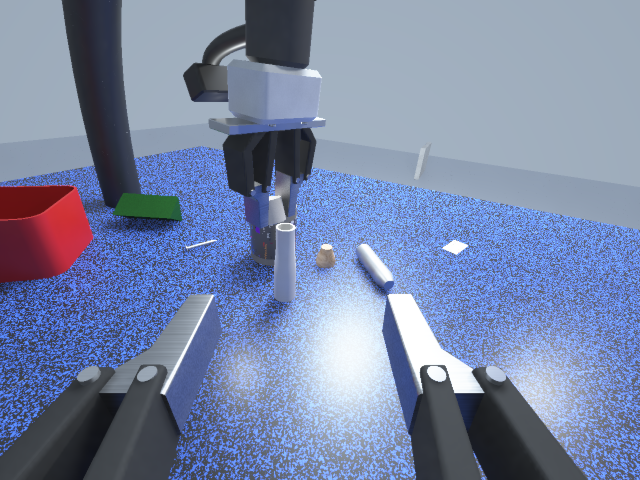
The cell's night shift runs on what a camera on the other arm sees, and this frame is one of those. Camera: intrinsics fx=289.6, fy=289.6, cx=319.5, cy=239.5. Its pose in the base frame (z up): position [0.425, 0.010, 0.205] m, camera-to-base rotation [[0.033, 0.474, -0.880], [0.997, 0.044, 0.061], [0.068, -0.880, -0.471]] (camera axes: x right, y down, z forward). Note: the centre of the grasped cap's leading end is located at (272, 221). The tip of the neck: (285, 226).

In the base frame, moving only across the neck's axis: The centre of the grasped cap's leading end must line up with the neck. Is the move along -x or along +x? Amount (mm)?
-x, 12.5 mm
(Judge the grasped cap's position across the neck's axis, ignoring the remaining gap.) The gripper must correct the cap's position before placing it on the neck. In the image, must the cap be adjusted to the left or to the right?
To the right
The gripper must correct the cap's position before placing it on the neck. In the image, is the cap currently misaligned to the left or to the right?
To the left
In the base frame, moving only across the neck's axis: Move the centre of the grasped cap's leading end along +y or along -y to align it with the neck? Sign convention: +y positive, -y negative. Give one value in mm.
10.9
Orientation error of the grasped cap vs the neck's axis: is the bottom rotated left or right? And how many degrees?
Right, 12°
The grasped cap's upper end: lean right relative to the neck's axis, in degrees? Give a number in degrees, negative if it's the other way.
-12
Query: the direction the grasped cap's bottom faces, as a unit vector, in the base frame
[0.19, 0.23, -0.95]
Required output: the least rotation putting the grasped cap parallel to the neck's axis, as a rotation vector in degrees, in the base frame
[-14, 11, 0]
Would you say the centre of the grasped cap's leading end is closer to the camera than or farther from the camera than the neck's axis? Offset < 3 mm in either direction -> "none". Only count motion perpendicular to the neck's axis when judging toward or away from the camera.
Closer
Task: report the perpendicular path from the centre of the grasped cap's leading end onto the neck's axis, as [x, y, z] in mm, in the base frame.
[-12.5, 10.9, 0.0]
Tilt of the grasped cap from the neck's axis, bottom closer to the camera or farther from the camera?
Closer
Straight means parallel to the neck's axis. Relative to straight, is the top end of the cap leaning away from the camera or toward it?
It leans 12 degrees away from the camera.
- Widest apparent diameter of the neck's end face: 19 px
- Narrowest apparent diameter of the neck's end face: 8 px
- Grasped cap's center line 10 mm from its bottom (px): (270, 211)
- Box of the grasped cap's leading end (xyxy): [259, 217, 286, 225]
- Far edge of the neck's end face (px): (285, 222)
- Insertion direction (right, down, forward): [-0.07, 0.88, 0.47]
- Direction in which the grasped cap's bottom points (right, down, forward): [0.17, 0.94, 0.29]
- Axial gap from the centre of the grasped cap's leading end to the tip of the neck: 10.6 mm
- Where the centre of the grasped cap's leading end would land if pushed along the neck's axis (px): (272, 232)
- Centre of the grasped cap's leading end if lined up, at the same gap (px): (285, 216)
